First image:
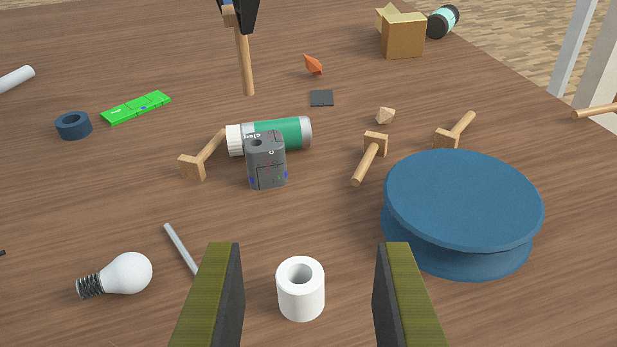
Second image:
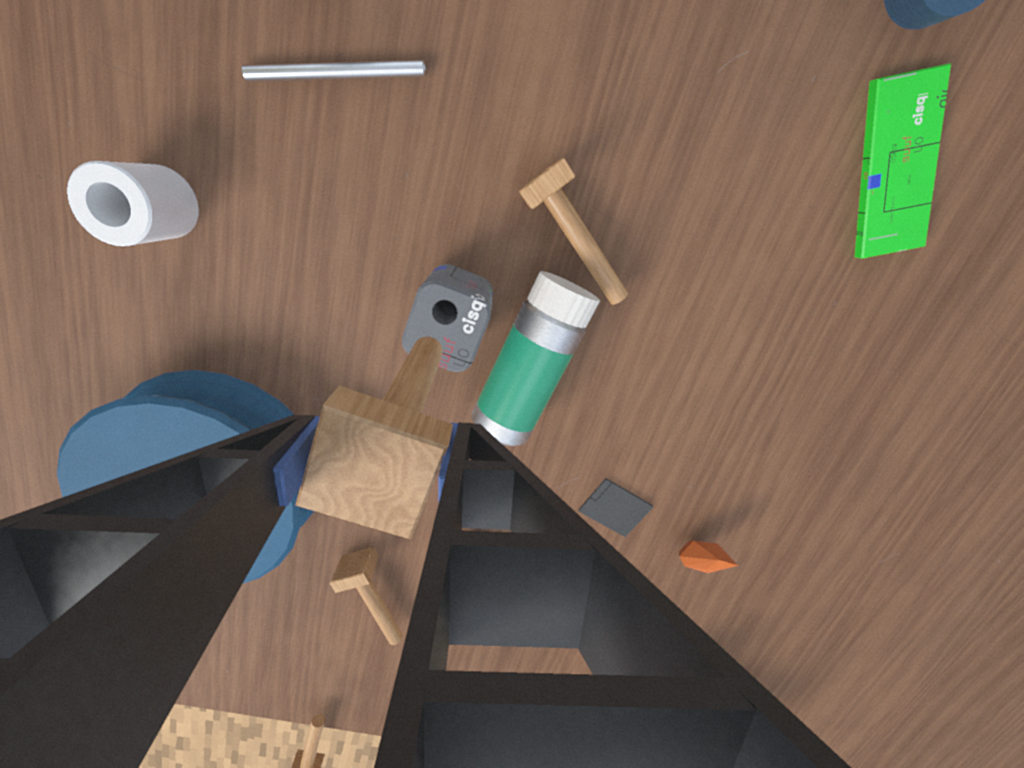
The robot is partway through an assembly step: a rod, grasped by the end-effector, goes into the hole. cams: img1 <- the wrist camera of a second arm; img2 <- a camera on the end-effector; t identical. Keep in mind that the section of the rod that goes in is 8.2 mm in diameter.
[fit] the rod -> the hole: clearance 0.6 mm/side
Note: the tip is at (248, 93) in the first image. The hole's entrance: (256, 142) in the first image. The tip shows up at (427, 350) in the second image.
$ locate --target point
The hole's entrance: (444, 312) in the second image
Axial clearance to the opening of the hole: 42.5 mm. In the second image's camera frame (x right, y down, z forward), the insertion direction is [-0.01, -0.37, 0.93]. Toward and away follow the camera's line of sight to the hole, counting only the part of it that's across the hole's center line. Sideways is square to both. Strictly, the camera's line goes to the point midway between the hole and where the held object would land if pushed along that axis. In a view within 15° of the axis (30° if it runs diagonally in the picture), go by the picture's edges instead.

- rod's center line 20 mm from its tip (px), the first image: (245, 67)
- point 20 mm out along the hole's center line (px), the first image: (253, 120)
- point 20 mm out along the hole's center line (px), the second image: (437, 328)
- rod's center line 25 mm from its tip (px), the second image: (410, 387)
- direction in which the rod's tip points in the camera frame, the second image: [-0.01, -0.37, 0.93]
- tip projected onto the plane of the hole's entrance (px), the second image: (446, 311)
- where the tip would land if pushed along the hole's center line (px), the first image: (255, 142)

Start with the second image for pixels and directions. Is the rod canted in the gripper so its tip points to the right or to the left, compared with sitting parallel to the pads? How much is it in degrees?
0 degrees
